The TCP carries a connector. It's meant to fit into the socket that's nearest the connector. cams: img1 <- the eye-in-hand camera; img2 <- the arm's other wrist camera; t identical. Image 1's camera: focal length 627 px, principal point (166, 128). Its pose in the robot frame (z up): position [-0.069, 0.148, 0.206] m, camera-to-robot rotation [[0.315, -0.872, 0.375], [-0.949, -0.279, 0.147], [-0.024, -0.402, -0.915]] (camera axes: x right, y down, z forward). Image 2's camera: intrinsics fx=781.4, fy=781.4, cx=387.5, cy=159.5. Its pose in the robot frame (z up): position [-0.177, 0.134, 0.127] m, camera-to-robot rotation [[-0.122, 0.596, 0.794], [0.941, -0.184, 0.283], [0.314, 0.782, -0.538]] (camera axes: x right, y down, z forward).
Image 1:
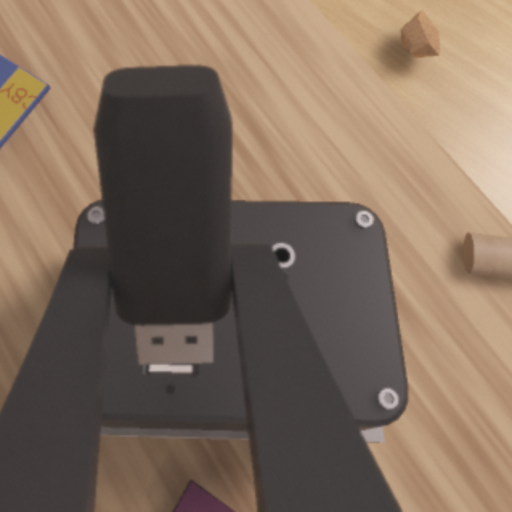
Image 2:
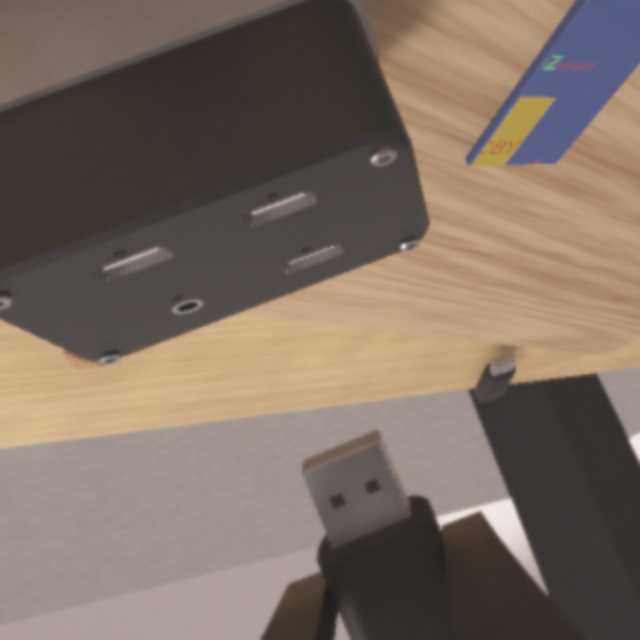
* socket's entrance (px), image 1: (170, 363)
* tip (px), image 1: (175, 353)
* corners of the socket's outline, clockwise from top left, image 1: (143, 351), (199, 352), (199, 376), (142, 375)
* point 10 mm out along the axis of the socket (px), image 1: (170, 356)
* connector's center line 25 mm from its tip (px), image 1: (169, 236)
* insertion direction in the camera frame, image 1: [0.02, 0.48, 0.88]
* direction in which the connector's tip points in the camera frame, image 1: [0.04, 0.86, 0.52]
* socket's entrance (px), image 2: (280, 209)
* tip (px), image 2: (339, 450)
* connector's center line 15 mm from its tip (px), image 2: (380, 545)
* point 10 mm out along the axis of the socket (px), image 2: (296, 260)
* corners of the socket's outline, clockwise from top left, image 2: (241, 216), (312, 190), (318, 202), (250, 228)
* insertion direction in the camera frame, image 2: [-0.33, -0.82, 0.46]
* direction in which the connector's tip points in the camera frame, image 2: [-0.38, -0.92, -0.05]
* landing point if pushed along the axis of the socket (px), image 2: (265, 202)
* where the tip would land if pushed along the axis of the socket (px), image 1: (177, 383)
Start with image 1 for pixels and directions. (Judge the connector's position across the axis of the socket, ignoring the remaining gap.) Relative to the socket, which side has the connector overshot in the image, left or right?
Right
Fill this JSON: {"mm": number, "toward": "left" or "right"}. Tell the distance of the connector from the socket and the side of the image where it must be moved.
{"mm": 1, "toward": "left"}
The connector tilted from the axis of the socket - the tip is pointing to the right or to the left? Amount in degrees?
1° right
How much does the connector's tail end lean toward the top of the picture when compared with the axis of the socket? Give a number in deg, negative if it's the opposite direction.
30
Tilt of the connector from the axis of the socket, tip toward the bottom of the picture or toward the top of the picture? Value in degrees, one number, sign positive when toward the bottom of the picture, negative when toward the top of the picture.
30
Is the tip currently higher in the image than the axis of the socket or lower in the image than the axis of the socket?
lower
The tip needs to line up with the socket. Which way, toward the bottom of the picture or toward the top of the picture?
up
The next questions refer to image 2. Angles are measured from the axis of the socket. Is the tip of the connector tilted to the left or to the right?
The tip is tilted to the left.
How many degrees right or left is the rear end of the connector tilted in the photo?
6° right.
